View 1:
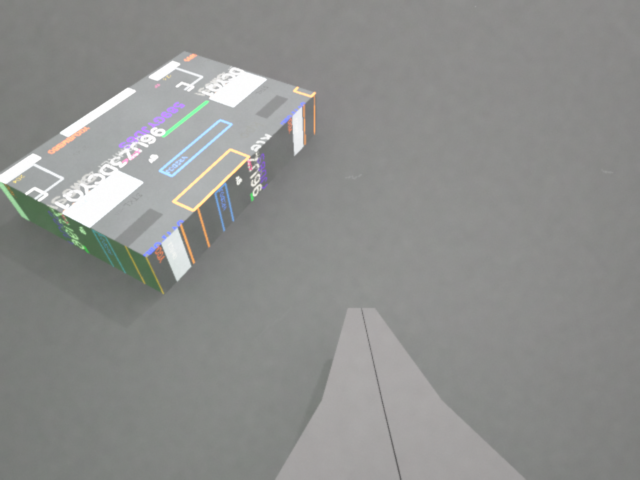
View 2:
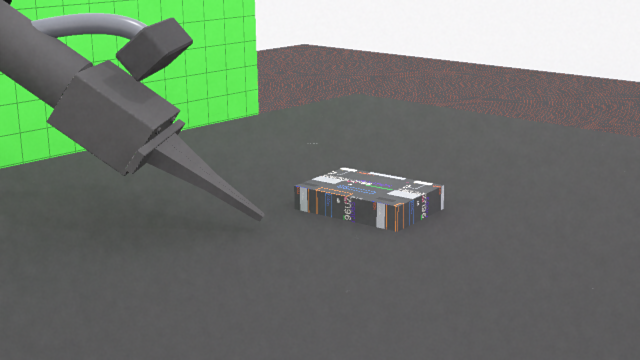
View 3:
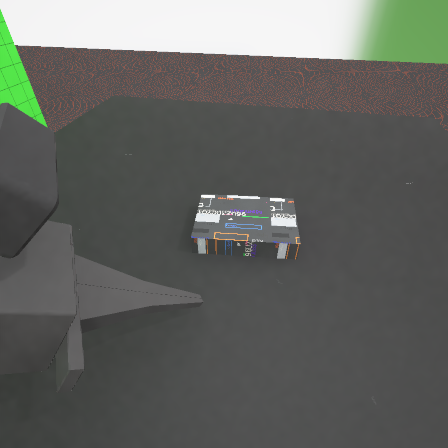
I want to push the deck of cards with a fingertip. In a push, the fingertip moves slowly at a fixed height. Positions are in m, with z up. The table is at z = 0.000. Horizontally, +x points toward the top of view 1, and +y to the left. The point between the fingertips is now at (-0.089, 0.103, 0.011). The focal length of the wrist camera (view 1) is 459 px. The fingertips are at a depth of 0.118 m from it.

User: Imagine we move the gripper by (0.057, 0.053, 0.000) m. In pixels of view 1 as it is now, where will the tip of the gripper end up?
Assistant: (193, 167)

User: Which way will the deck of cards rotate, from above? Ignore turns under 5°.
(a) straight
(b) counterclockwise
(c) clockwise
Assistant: a

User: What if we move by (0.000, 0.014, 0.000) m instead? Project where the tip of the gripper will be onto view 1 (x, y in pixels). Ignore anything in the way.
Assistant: (307, 314)
